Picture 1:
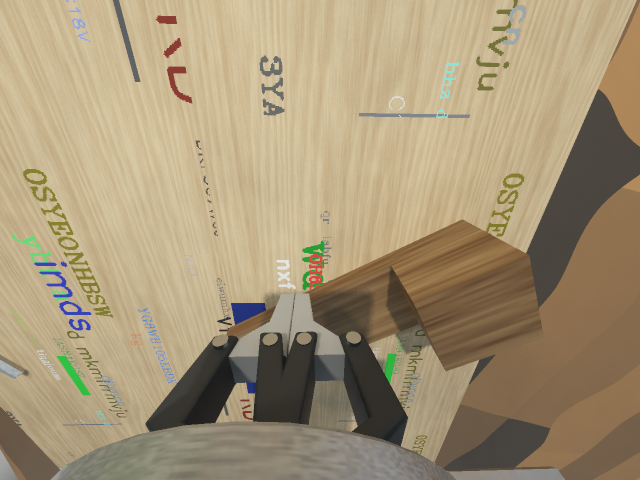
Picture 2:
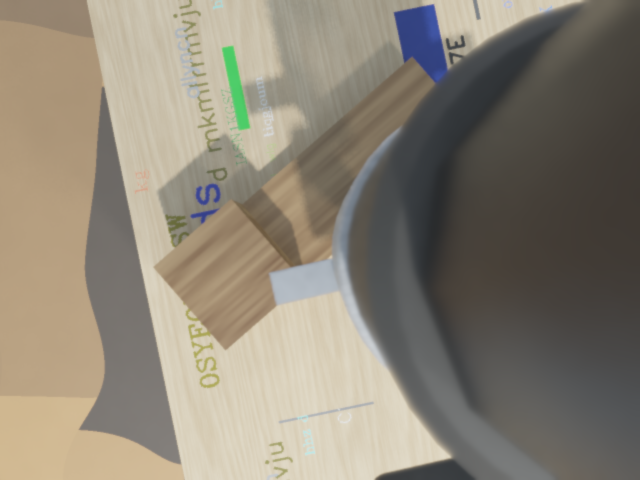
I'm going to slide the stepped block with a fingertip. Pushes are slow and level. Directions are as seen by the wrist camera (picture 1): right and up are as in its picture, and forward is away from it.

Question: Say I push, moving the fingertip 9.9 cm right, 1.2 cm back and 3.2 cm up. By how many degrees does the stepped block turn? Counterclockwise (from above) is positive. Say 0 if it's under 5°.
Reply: 0

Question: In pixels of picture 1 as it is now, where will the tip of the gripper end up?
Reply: (558, 228)

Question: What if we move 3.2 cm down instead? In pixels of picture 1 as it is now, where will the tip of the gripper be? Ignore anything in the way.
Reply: (295, 378)

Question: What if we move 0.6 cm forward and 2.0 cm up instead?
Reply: (297, 255)

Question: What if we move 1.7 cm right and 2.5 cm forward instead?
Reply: (332, 291)
